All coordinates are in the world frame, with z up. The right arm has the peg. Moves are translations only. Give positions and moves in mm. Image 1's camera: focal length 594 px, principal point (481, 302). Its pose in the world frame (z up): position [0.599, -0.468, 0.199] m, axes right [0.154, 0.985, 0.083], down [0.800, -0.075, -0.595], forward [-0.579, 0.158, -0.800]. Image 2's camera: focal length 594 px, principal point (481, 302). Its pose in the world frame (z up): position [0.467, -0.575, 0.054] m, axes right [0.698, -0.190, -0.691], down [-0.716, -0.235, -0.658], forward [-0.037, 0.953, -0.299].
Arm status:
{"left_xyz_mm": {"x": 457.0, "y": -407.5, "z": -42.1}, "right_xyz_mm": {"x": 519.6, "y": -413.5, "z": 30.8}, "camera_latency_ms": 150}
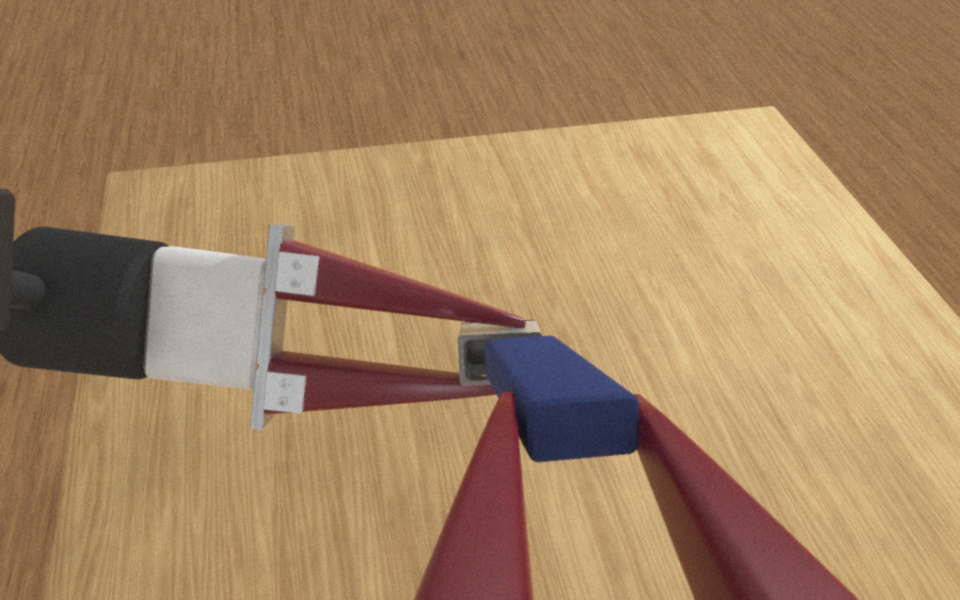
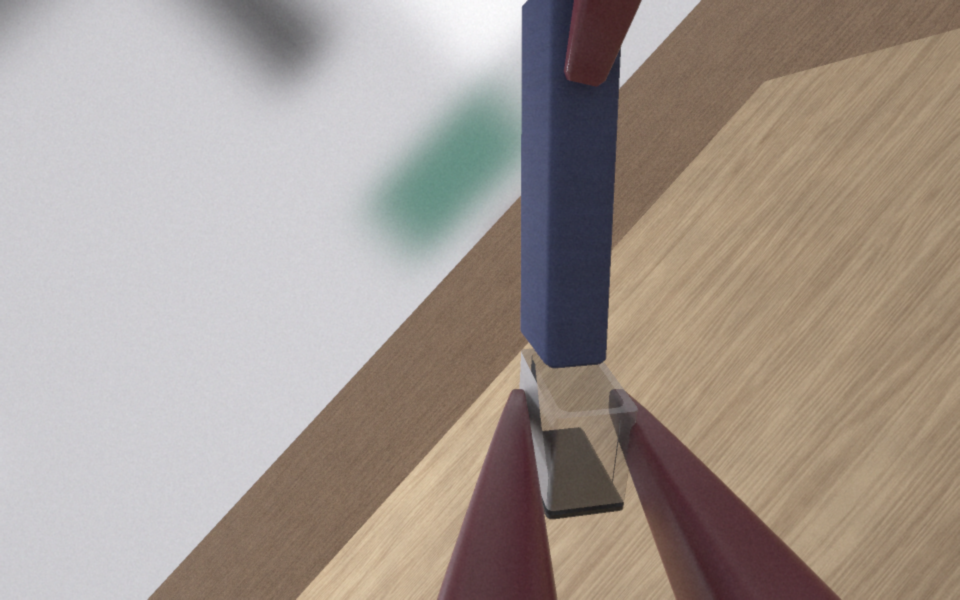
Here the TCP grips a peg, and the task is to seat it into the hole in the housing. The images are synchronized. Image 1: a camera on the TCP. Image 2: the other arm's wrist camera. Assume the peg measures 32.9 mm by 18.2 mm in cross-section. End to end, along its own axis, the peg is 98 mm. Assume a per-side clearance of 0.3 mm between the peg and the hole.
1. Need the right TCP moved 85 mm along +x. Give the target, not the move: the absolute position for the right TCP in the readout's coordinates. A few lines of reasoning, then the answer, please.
Now at {"x": 519.6, "y": -413.5, "z": 30.8}
Move by {"x": 85.0, "y": 0.0, "z": 0.0}
x: 519.6 + 85.0 = 604.6
y: -413.5 + 0.0 = -413.5
z: 30.8 + 0.0 = 30.8
So: {"x": 604.6, "y": -413.5, "z": 30.8}
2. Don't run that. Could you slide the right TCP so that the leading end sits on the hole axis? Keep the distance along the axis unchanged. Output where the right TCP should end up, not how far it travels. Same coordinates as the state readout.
{"x": 519.7, "y": -422.6, "z": 28.4}
